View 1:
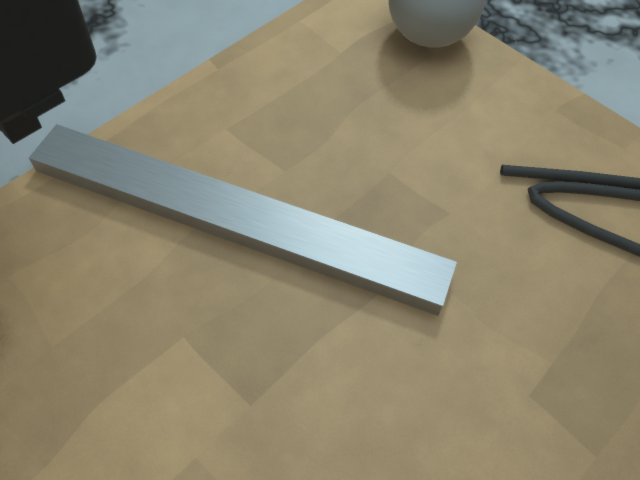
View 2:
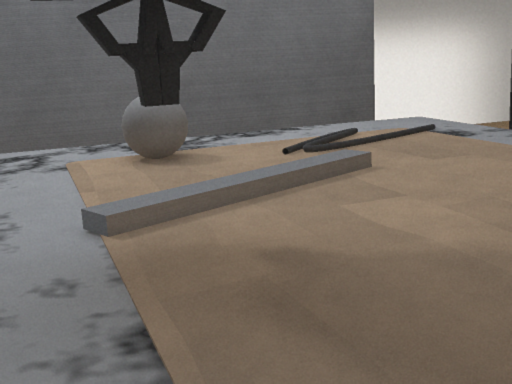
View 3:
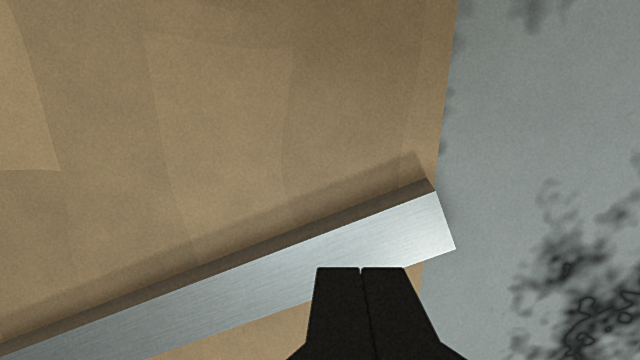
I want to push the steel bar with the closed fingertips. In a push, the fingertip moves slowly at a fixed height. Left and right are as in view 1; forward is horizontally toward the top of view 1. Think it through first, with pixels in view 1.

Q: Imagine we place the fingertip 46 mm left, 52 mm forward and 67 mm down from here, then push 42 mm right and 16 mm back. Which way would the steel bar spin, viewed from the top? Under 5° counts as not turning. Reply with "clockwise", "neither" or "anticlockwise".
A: Center of mass: [235, 214]
Path: [3, 133] to [67, 156]
The line of the push goes through the center of mass.
That leaves almost no lever to turn it.
Answer: neither
